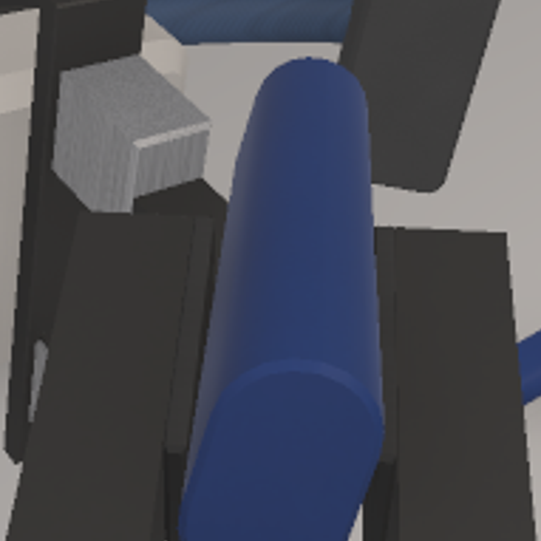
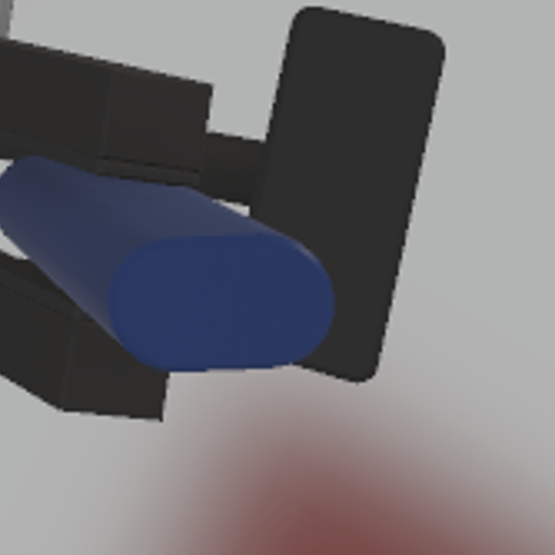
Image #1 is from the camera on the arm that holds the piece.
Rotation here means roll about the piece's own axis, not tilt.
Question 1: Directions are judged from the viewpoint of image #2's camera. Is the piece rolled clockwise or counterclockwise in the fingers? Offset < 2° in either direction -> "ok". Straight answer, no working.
counterclockwise
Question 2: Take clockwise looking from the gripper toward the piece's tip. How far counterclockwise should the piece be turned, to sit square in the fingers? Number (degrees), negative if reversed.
13
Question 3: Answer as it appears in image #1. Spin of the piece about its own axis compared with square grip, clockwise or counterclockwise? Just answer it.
clockwise
